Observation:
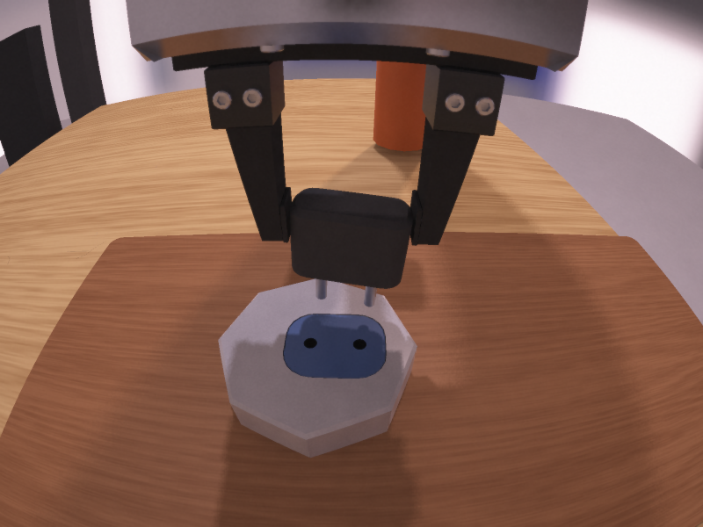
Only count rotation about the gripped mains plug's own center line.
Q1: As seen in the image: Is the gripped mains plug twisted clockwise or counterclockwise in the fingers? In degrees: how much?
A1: Clockwise, 8°
